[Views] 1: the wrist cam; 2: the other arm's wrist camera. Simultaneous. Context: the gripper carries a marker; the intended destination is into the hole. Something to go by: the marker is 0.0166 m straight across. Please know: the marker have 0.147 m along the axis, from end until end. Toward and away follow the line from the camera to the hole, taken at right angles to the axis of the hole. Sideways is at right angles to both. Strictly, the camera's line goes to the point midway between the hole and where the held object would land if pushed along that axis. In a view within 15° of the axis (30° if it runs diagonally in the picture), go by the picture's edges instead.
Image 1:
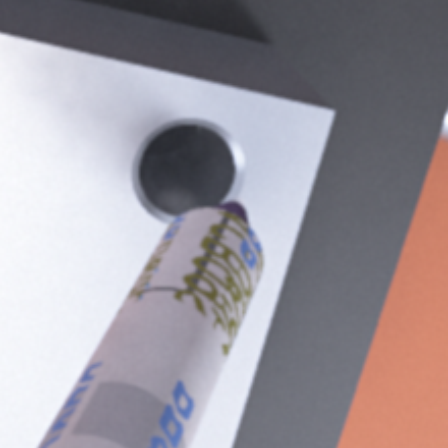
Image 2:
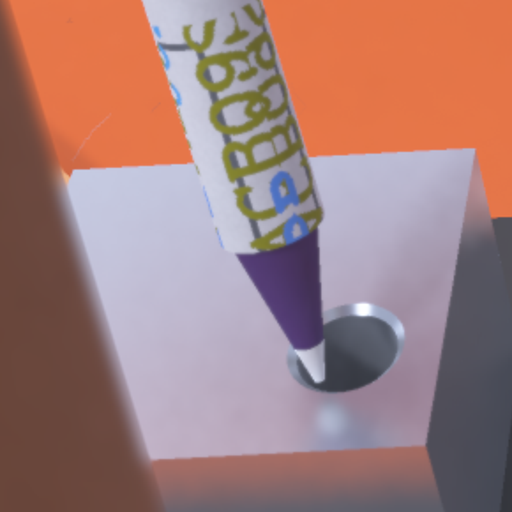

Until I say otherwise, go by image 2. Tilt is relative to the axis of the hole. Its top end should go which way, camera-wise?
Toward the camera.
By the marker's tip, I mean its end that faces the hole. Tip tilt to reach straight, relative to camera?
18° away from the camera.
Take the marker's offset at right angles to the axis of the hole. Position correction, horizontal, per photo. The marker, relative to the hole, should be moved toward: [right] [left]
Right
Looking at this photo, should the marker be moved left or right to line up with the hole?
It should be moved right.
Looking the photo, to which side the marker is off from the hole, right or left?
Left
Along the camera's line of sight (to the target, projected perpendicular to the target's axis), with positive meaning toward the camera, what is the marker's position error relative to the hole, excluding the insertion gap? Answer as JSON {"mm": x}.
{"mm": 8}
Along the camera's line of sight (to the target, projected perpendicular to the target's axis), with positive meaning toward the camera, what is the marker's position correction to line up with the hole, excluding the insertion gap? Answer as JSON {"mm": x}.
{"mm": -8}
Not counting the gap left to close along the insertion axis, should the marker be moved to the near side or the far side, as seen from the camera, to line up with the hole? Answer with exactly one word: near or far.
far
